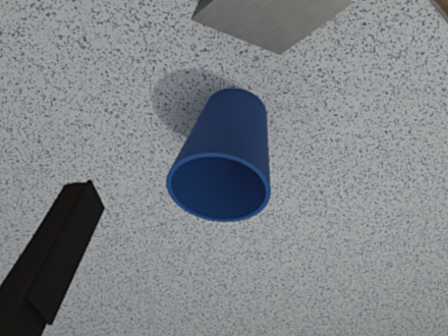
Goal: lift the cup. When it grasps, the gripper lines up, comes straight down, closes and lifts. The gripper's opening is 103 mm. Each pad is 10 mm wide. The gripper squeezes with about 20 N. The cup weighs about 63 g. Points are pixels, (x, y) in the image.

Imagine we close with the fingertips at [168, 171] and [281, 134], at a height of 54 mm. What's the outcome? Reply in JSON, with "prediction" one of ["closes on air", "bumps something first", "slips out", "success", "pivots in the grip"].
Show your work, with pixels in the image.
Way in: clear.
The fingers overlap it by 36 mm from their tips.
Width at the pads: 72 mm
Once gripped, the pads press on it head-on.
Weight: about 63 g
Center of mass: [228, 145], 3 mm horizontally from the middle of where it's gripped
The pads can hold that.
Answer: {"prediction": "success"}
